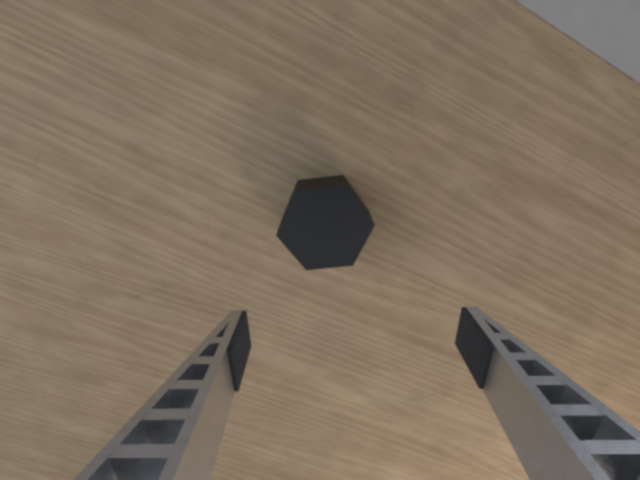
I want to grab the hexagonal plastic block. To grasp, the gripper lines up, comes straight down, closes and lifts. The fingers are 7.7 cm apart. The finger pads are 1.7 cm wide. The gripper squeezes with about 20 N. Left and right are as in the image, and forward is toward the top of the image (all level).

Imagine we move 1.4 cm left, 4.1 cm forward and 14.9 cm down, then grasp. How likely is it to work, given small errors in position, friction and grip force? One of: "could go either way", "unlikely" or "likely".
unlikely

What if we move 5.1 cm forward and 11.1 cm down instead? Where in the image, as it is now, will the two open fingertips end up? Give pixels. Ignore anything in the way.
[279, 146] and [402, 143]

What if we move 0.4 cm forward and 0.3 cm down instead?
[249, 314] and [456, 311]

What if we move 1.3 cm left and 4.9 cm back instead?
[228, 417] and [406, 415]

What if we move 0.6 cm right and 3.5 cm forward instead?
[256, 244] and [494, 239]

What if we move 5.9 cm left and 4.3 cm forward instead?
[50, 218] and [293, 214]

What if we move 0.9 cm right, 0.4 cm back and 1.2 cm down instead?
[278, 316] and [467, 313]

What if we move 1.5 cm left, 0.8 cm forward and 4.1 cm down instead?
[234, 257] and [394, 255]

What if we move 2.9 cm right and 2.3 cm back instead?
[326, 374] and [520, 371]
